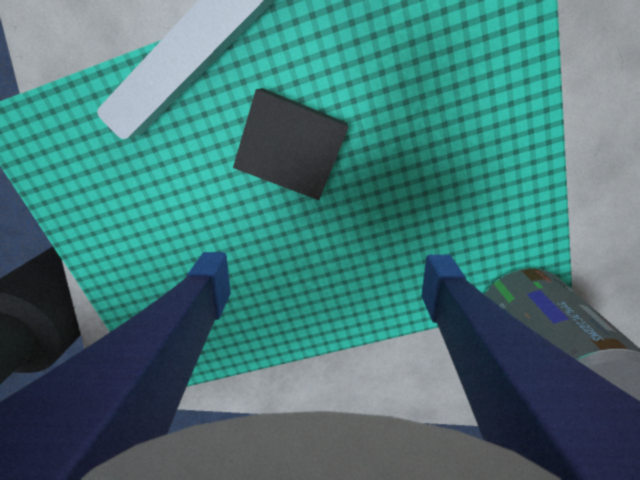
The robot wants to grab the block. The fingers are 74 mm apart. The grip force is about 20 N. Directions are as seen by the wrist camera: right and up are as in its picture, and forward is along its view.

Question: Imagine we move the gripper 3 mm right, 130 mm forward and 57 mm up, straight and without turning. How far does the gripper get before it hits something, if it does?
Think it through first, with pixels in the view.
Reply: Path of the gripper's tip: (325, 275) to (326, 180)
Height above the table: 159 mm to 17 mm
After 130 mm, a finger hits the block at (271, 171).
Answer: About 130 mm

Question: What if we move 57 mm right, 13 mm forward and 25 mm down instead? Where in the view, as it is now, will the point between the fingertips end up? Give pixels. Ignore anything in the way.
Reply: (463, 332)

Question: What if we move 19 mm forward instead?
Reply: (325, 270)
